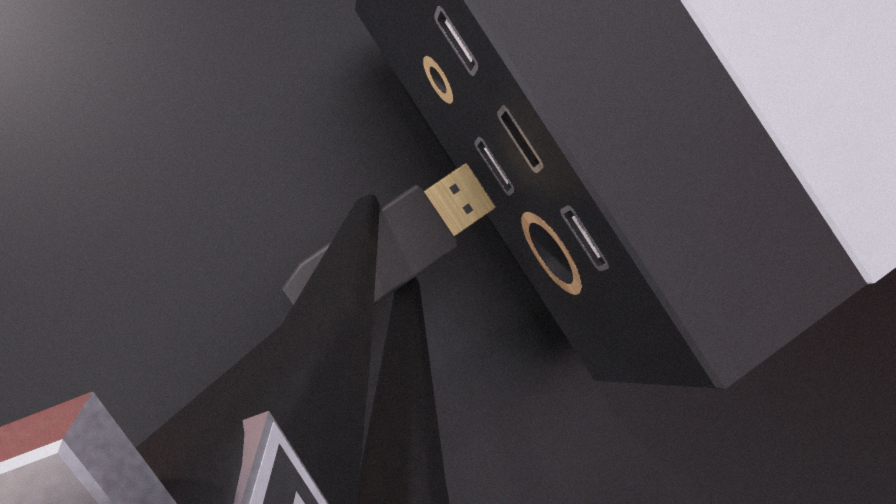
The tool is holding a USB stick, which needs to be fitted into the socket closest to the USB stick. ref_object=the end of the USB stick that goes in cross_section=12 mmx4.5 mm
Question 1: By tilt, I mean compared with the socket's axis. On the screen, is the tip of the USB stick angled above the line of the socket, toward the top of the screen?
Yes
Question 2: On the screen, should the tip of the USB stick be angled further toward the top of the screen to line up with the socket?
No
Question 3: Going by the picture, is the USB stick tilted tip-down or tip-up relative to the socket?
tip-up
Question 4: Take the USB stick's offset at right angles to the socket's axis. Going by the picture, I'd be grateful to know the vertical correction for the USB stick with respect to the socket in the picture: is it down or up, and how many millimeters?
Up, 1.9 mm
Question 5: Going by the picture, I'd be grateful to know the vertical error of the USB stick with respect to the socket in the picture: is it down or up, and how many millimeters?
Down, 1.9 mm
